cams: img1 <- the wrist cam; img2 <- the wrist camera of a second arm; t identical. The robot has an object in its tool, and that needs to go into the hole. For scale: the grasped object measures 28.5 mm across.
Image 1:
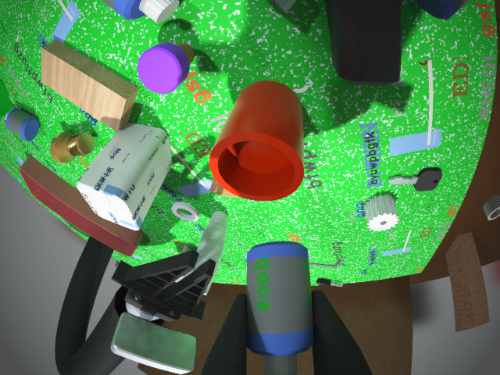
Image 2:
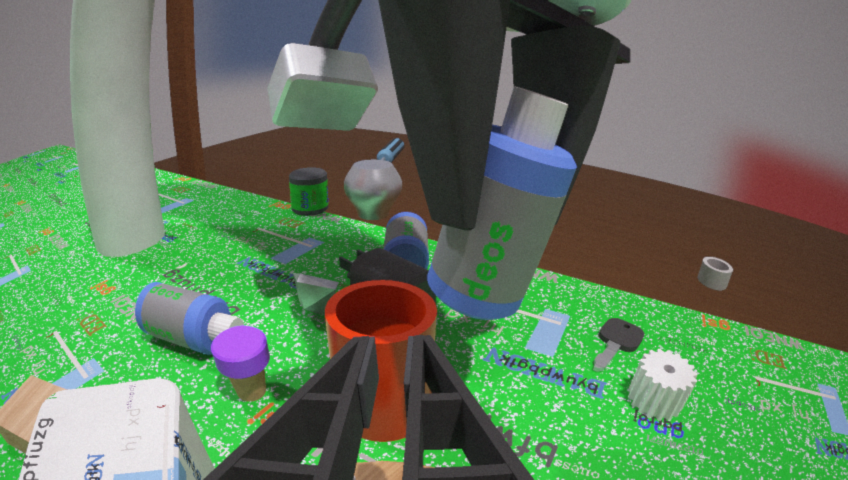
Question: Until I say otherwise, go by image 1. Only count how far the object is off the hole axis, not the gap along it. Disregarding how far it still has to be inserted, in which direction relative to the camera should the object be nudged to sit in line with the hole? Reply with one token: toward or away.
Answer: toward
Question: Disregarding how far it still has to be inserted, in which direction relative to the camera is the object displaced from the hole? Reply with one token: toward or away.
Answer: away
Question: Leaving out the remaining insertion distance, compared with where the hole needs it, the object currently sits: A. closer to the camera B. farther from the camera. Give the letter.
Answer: B
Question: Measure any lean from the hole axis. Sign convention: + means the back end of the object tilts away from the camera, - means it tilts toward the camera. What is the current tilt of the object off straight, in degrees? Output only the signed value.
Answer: +8
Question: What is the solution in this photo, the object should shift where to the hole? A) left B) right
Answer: A
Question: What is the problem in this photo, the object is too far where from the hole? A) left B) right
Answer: B
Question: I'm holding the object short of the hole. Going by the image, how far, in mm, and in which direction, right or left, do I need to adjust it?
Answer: 14.5 mm, left
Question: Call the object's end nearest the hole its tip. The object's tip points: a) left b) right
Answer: a
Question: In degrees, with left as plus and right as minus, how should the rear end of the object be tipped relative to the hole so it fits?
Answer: +10°
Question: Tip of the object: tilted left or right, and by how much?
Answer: Left by 10°
